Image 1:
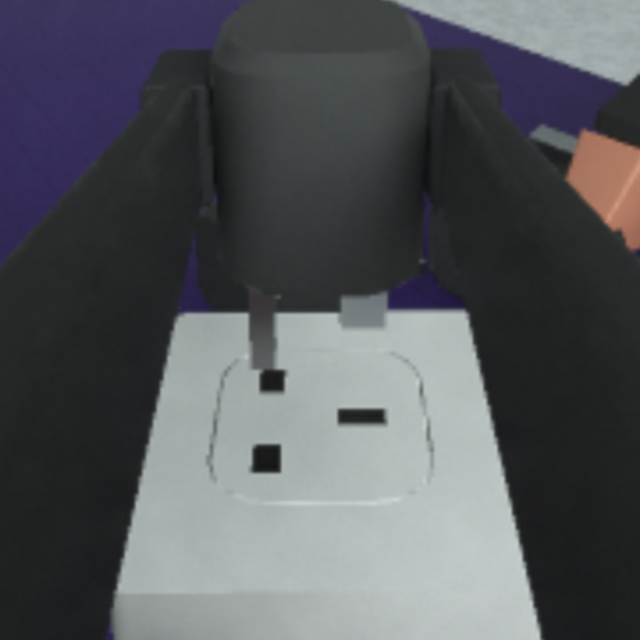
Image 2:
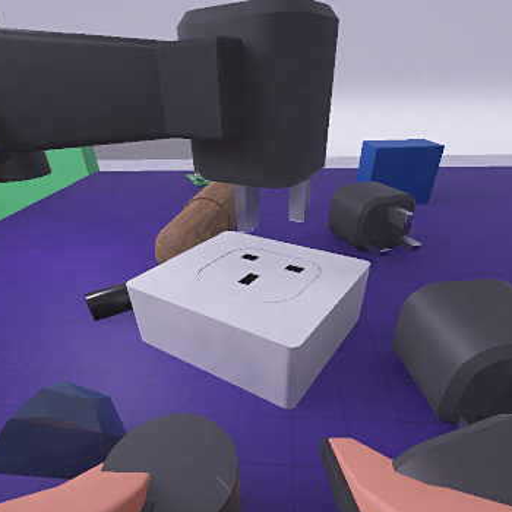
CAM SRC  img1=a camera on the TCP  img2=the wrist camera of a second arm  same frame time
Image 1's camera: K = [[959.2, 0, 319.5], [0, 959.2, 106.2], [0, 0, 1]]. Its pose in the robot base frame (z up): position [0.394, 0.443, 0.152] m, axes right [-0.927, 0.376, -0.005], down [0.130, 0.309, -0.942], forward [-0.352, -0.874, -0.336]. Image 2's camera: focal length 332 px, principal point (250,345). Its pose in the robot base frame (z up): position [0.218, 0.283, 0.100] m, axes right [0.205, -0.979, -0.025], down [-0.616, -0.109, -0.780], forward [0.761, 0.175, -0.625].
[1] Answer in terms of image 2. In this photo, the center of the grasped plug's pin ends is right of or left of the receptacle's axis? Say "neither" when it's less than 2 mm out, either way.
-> neither
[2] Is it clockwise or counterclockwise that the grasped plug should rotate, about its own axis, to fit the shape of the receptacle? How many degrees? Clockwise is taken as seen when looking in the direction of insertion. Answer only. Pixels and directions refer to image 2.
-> 0 degrees
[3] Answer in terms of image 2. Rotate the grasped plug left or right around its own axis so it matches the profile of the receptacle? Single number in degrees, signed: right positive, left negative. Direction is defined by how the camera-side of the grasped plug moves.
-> 0
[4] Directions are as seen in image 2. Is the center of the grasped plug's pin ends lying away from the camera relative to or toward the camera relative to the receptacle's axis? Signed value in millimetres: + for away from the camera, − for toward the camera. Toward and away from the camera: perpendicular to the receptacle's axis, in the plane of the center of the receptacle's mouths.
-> 0
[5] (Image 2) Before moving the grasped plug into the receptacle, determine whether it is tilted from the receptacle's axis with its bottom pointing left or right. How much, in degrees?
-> 0 degrees
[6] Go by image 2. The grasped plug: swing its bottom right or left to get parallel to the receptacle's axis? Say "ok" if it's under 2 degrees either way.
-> ok
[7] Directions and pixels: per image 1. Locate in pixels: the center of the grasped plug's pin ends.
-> (320,324)
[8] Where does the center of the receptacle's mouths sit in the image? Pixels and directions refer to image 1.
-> (321,416)
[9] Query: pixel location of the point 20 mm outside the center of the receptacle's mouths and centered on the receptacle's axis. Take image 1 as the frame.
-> (320,322)
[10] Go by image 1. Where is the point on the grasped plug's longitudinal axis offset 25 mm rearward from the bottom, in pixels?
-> (320,196)
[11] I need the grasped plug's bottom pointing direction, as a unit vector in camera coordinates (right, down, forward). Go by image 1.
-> [0.00, 0.94, 0.34]
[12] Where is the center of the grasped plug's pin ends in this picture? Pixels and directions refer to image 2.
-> (259,223)
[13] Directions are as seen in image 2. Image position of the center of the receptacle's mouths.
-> (259,271)
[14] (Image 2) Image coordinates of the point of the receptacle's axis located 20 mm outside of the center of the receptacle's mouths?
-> (258,221)
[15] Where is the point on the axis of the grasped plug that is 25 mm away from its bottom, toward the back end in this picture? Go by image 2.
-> (258,144)
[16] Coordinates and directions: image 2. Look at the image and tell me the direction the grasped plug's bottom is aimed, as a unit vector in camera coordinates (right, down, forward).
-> [0.03, 0.78, 0.63]
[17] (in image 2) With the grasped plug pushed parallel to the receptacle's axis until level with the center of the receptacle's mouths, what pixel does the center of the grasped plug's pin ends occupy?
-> (260,271)
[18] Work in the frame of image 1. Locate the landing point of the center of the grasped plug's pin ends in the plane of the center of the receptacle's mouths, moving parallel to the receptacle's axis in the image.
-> (321,415)
